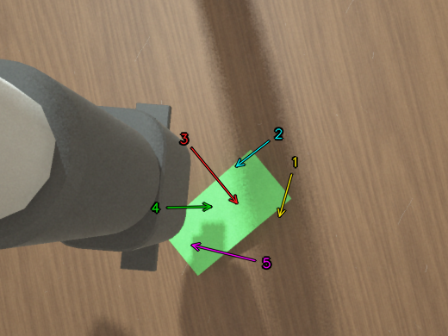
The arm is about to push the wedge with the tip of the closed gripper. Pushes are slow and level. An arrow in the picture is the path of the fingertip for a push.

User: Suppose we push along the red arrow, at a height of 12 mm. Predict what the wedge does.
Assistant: It slides along with almost no turn.
